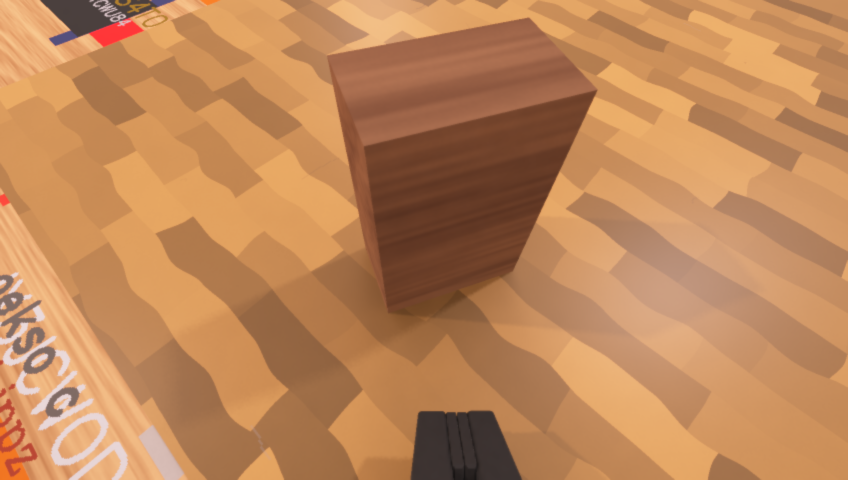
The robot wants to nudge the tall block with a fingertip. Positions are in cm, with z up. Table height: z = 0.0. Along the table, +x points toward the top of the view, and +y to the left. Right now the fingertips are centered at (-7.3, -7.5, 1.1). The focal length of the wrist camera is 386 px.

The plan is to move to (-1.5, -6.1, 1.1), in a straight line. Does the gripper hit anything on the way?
Yes.
